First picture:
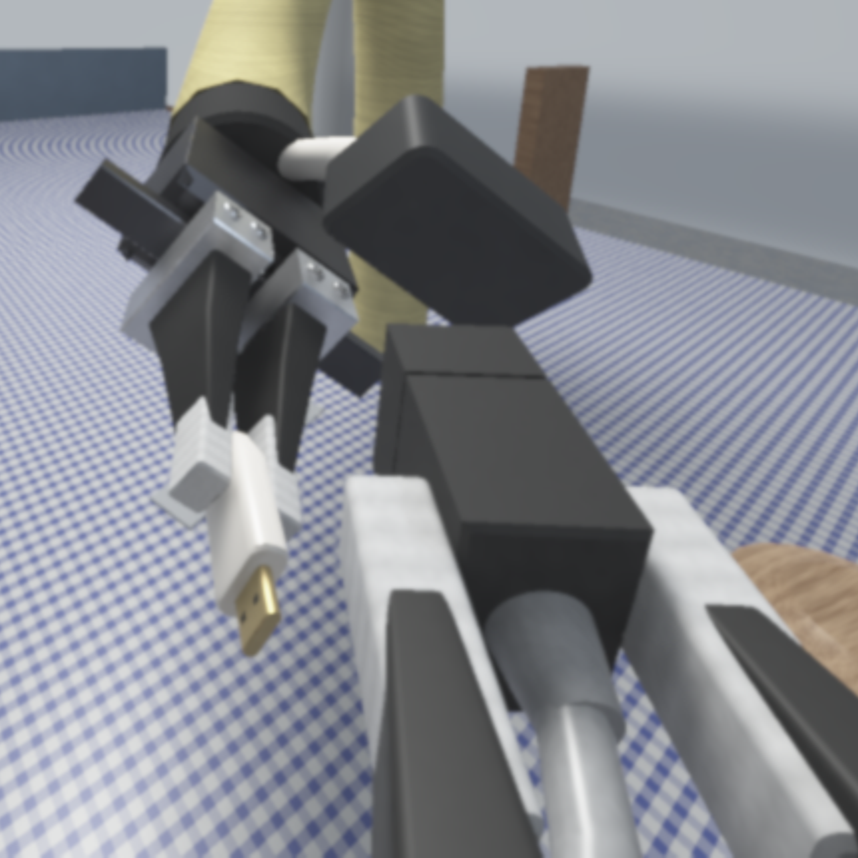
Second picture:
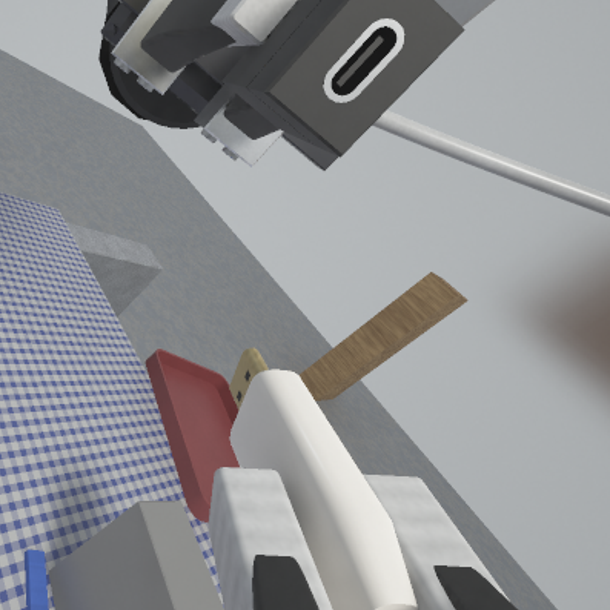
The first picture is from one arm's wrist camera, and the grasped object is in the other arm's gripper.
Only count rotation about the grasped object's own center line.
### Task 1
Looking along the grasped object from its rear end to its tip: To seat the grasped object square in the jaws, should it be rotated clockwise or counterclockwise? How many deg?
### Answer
Counterclockwise, 10 deg
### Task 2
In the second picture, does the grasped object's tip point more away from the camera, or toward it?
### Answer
Away
